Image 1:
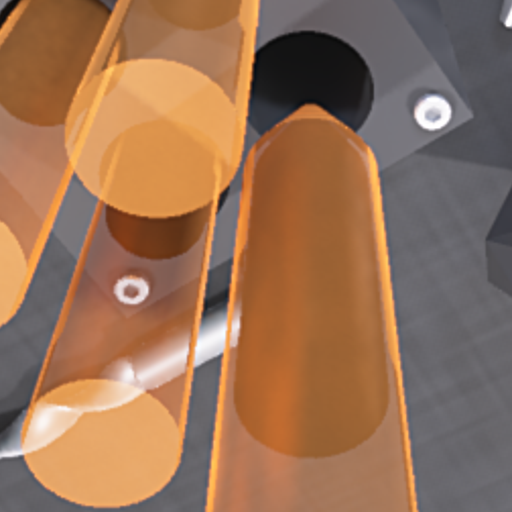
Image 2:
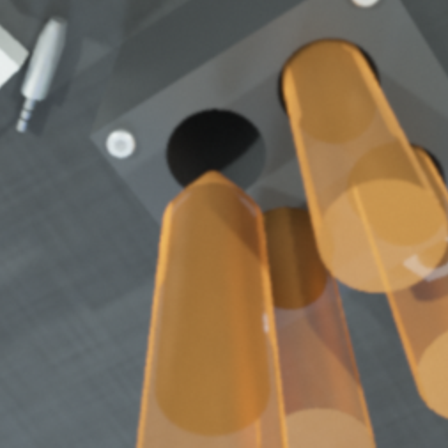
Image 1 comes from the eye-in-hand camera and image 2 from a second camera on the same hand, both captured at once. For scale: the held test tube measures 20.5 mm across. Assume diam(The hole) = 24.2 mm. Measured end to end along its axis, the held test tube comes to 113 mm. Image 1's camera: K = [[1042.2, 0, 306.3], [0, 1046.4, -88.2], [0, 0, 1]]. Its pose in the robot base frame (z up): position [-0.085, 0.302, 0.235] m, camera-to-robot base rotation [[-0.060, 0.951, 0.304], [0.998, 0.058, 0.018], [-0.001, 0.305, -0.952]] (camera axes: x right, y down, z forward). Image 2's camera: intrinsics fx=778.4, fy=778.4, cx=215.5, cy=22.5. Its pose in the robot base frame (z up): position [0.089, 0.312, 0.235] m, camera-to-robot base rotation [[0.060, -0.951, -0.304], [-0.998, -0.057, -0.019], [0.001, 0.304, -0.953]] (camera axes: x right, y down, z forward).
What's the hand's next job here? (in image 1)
It's lined up and straight, so guide it straight in.
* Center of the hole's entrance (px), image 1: (306, 92)
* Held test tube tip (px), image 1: (310, 118)
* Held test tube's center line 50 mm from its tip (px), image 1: (311, 318)
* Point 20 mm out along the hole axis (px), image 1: (306, 151)
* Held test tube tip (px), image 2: (213, 182)
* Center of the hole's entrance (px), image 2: (216, 154)
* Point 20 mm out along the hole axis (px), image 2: (216, 197)
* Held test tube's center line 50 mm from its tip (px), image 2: (212, 332)
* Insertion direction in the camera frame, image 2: [0.00, -0.30, 0.95]
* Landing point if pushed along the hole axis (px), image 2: (213, 158)
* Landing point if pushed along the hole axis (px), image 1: (310, 87)
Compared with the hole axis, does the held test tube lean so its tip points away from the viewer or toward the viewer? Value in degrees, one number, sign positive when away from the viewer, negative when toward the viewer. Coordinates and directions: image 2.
0.0
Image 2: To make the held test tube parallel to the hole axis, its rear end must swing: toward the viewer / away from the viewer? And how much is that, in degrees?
0.0°
